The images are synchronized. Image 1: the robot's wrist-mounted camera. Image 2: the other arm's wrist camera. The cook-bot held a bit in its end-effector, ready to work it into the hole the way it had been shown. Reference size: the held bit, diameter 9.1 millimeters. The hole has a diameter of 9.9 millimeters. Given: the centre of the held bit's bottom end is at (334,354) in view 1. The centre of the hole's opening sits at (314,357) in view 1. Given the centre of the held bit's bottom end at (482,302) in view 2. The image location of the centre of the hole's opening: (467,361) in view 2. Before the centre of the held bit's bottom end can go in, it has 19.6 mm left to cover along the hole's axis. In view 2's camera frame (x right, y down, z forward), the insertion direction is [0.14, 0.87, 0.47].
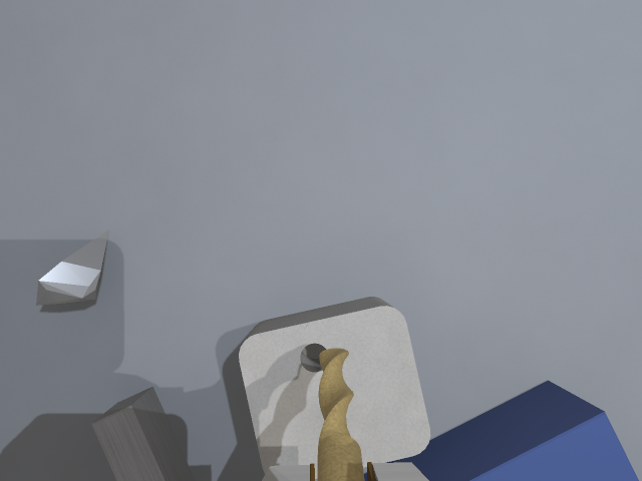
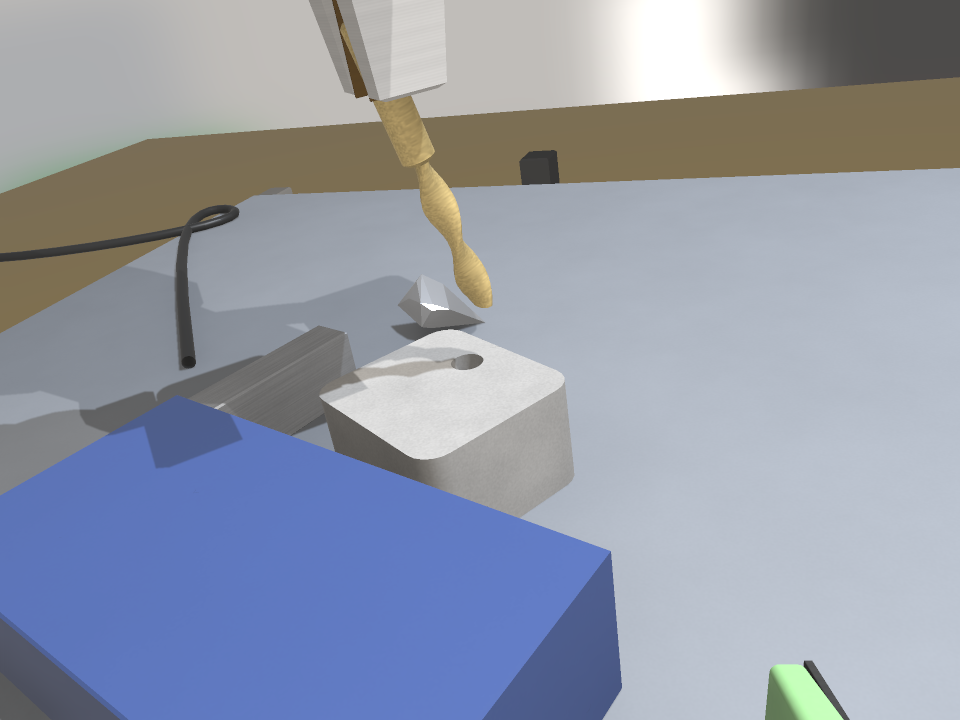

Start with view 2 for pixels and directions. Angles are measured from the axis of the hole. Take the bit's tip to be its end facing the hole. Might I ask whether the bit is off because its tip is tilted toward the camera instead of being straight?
No
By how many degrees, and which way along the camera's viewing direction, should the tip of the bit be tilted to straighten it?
4° toward the camera
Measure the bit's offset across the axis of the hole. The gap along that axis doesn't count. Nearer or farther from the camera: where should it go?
farther
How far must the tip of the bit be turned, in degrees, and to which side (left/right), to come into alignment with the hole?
14 degrees, left
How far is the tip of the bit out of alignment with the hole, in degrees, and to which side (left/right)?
14 degrees, right
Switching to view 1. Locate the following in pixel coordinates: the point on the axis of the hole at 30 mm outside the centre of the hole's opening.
(315,382)
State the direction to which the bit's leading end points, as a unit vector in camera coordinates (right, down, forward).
[0.00, -0.23, 0.97]
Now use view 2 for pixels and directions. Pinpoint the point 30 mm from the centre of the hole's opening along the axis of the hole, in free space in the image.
(451,269)
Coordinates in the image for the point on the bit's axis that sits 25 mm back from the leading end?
(448,226)
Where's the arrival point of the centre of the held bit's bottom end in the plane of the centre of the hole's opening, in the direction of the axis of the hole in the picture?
(491,362)
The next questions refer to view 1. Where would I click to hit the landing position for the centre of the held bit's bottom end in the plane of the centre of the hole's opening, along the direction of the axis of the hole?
(331,341)
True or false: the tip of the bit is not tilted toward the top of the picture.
False
